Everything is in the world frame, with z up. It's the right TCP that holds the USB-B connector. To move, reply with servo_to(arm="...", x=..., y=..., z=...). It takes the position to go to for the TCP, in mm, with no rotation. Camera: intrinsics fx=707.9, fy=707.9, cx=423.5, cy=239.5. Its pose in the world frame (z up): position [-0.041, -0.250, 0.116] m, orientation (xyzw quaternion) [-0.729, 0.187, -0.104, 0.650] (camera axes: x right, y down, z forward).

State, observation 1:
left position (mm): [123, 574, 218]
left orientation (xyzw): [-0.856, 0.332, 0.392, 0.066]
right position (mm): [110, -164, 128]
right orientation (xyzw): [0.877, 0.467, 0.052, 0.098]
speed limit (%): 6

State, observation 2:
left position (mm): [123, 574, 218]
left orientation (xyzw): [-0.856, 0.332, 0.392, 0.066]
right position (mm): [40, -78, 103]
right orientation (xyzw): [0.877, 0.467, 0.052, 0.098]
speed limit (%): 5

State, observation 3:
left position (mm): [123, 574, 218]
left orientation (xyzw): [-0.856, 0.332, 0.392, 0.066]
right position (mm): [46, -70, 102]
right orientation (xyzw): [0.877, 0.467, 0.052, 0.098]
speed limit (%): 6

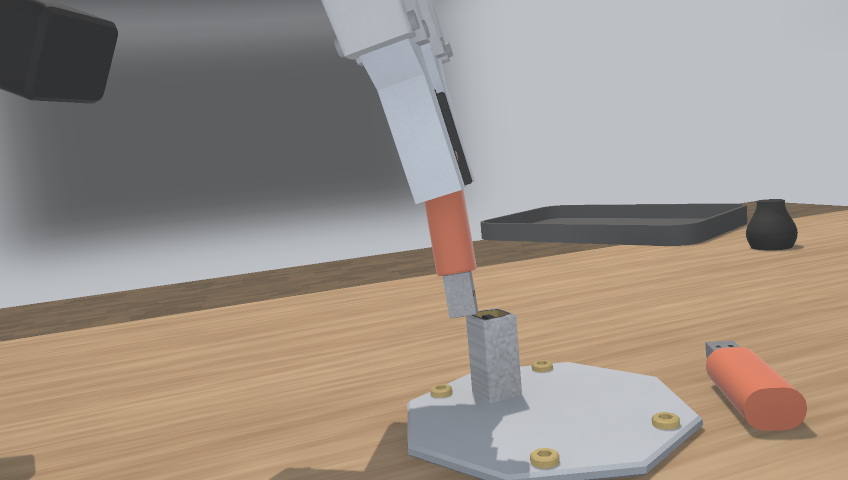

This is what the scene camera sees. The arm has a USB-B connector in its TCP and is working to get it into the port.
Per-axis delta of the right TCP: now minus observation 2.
[6, 8, -1]
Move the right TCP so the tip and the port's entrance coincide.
servo_to(arm="right", x=54, y=-70, z=101)
